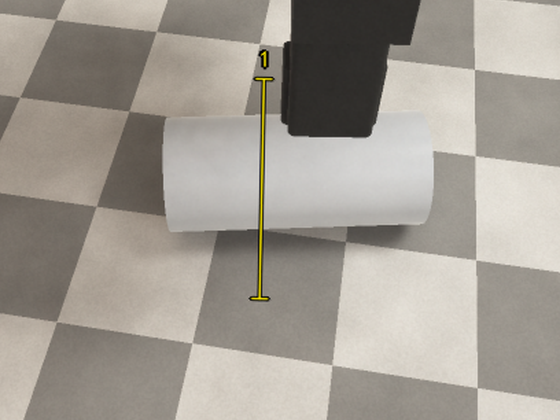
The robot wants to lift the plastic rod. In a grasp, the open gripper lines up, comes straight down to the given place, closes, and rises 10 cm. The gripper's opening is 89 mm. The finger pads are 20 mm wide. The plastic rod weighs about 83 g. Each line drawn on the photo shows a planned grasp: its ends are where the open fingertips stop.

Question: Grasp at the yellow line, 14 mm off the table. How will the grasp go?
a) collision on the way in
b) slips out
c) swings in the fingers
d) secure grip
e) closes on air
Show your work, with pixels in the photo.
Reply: Open fingertips: [259, 298] and [263, 79]
Way in: clear.
The fingers overlap it by 24 mm from their tips.
Width at the pads: 37 mm
Once gripped, the pads press on it head-on.
Weight: about 83 g
Center of mass: [294, 170], 11 mm horizontally from the middle of where it's gripped
The pads can hold that.
Answer: d
